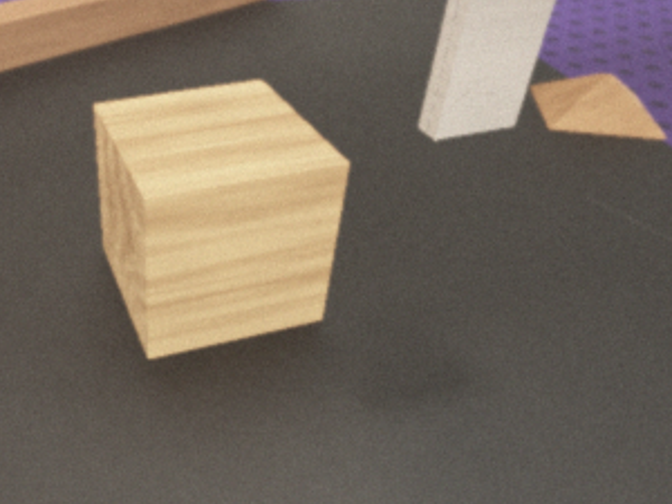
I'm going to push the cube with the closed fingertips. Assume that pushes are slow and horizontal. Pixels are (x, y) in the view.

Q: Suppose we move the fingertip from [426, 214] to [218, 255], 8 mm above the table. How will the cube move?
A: It slides along with almost no turn.
